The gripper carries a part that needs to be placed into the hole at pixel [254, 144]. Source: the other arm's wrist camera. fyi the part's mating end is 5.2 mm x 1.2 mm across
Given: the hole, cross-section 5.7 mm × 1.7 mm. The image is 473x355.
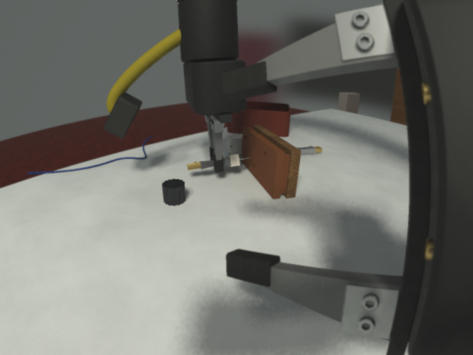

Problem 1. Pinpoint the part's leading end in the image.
(249, 157)
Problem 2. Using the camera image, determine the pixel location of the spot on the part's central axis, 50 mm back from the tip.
(205, 164)
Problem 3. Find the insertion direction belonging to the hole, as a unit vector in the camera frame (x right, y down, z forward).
[0.96, -0.09, 0.26]
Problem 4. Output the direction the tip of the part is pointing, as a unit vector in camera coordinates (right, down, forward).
[0.96, -0.16, 0.23]
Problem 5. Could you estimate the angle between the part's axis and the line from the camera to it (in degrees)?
73 degrees
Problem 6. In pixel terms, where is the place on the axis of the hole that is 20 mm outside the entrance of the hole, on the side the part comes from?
(236, 145)
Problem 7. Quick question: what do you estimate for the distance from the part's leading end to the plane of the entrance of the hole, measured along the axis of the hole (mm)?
3.3 mm
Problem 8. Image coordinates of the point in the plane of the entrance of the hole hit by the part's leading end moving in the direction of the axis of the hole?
(252, 157)
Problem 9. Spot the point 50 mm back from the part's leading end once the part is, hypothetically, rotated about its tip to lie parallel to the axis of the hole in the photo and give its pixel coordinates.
(205, 161)
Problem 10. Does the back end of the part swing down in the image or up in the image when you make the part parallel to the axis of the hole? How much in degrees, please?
up, 4 degrees
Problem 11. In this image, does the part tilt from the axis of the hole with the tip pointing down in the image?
no
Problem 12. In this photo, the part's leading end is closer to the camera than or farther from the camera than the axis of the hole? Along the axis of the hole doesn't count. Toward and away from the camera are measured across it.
farther
